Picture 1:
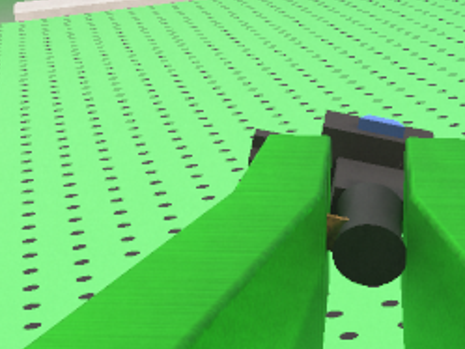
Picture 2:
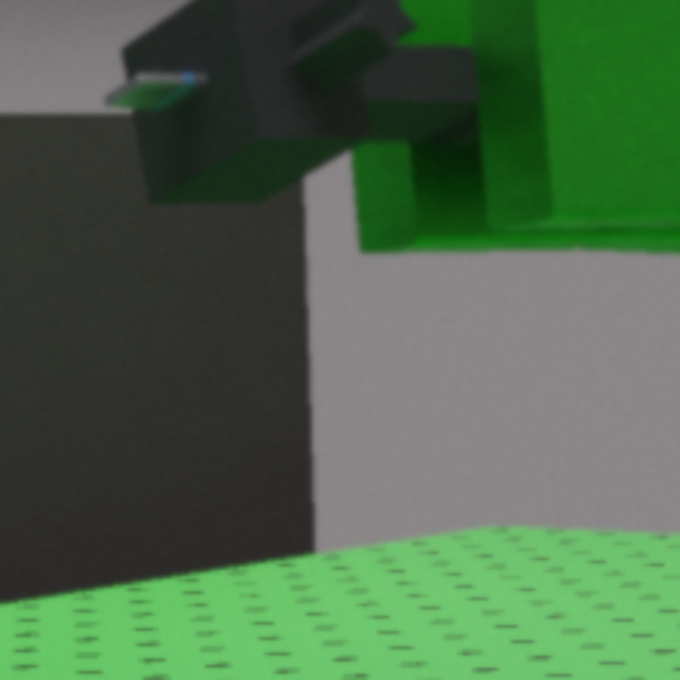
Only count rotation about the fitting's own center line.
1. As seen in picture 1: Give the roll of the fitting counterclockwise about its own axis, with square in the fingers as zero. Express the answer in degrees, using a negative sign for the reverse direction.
-11

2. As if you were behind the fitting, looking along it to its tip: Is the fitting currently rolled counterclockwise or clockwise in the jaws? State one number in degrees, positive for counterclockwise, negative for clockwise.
-11

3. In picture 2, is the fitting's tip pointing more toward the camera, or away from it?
Toward

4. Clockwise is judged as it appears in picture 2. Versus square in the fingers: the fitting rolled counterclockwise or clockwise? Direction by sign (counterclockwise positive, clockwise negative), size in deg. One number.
+11
